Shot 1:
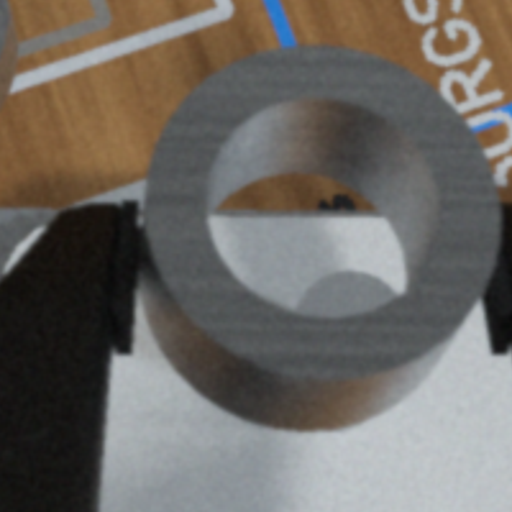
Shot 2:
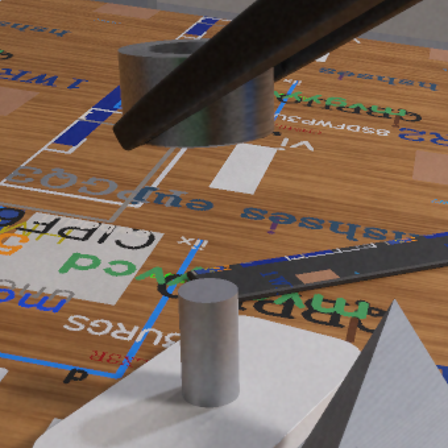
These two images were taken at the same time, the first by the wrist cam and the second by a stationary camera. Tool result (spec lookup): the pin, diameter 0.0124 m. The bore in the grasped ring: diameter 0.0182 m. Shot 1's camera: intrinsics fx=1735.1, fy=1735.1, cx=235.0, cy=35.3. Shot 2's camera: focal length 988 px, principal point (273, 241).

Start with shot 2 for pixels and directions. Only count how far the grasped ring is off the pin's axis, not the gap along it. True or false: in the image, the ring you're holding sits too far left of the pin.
True

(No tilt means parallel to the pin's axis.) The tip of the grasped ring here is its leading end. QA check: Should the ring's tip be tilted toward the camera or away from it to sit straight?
The tip should be tilted 4° away from the camera.

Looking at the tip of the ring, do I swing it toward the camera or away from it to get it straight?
Away

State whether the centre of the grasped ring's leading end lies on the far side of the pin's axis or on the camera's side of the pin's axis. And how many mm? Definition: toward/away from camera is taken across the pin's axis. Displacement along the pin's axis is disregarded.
9.7 mm to the camera's side

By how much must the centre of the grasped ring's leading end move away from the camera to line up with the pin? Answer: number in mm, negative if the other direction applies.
9.7
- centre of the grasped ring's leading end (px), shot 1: (300, 271)
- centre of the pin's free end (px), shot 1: (352, 327)
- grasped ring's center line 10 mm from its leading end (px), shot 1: (314, 229)
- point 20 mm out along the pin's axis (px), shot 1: (373, 272)
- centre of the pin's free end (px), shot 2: (208, 290)
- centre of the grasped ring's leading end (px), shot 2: (199, 131)
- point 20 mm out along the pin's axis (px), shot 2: (205, 198)
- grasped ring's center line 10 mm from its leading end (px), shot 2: (197, 77)
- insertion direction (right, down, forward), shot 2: [0.00, 0.93, 0.37]
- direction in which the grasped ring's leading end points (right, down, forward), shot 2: [0.02, 0.95, 0.31]
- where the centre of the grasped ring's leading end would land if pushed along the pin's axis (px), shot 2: (204, 310)
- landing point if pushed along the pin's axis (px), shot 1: (273, 372)
